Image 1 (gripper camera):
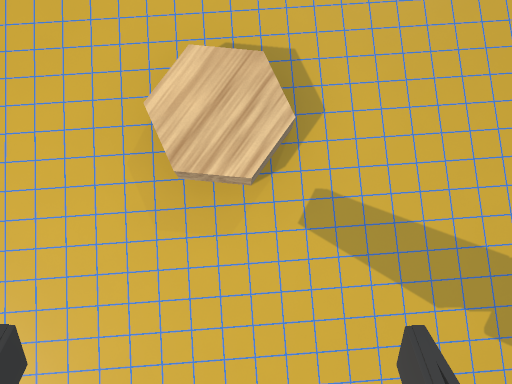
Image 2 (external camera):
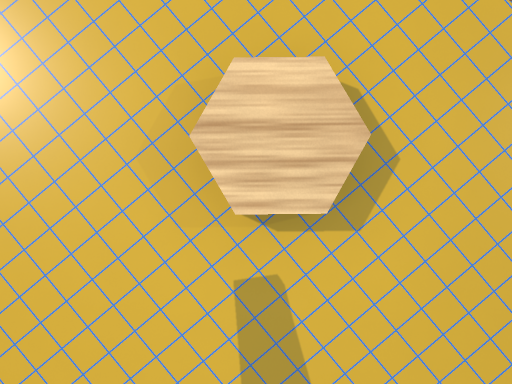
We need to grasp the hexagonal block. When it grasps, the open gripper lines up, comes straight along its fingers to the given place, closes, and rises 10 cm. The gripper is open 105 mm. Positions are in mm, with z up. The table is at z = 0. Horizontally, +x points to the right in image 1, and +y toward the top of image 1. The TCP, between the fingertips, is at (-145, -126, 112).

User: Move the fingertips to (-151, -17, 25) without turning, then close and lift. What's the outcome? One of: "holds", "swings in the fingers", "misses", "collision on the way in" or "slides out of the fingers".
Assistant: slides out of the fingers
